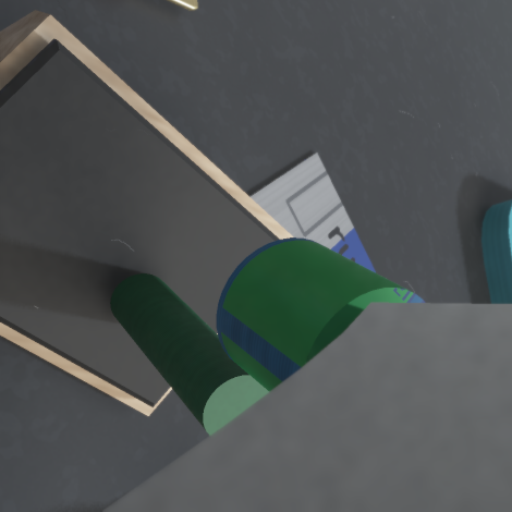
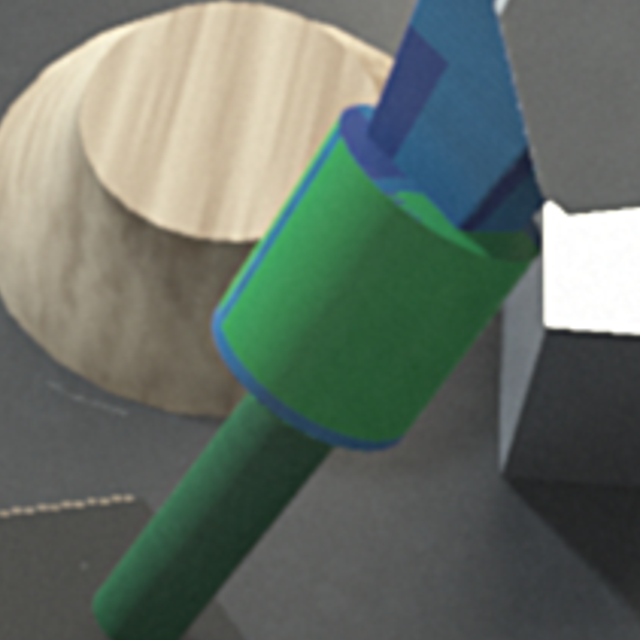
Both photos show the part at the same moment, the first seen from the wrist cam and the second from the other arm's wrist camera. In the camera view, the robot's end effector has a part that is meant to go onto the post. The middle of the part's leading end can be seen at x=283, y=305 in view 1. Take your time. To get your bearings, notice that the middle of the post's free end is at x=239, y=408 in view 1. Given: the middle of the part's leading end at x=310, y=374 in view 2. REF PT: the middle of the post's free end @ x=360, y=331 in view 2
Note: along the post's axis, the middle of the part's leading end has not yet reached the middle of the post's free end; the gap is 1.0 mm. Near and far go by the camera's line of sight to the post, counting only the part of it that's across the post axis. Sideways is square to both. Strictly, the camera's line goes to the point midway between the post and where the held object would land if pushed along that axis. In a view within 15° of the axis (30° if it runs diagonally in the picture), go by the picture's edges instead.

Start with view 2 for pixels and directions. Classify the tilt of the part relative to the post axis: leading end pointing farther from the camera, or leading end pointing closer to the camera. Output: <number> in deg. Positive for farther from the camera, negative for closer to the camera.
1
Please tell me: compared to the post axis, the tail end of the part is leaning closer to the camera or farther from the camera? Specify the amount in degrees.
Closer, 1 deg
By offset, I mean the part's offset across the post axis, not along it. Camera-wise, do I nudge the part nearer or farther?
farther
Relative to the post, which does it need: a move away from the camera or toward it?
away
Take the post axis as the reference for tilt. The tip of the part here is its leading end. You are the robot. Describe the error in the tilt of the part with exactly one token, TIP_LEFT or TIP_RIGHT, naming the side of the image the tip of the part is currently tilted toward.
TIP_RIGHT
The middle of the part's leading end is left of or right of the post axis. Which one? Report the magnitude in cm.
Left, 0.12 cm
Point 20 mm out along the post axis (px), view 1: x=311, y=488
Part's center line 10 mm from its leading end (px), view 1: x=325, y=333
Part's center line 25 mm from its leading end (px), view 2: x=478, y=129
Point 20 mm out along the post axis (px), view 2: x=494, y=160
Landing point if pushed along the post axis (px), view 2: x=303, y=383
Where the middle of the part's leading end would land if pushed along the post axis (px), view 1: x=279, y=302
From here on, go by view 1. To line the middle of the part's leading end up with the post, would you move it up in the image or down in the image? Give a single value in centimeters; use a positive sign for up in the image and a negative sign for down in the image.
-1.34
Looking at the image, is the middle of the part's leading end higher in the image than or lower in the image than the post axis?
Higher
